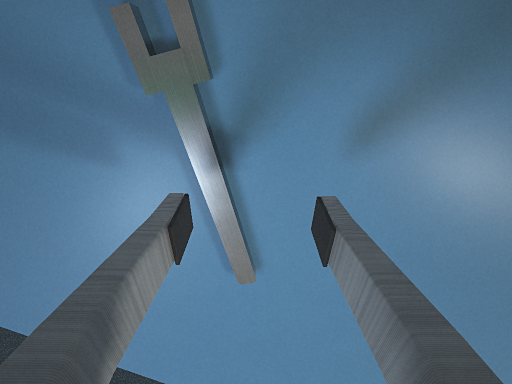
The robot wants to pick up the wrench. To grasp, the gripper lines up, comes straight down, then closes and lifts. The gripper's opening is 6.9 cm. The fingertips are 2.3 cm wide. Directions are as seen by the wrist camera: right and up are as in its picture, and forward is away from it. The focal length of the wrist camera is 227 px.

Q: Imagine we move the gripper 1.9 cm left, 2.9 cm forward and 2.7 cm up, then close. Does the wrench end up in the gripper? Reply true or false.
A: true

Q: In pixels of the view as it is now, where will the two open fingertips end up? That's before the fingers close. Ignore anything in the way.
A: (175, 167) and (275, 170)

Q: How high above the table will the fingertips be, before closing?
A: 0.6 cm
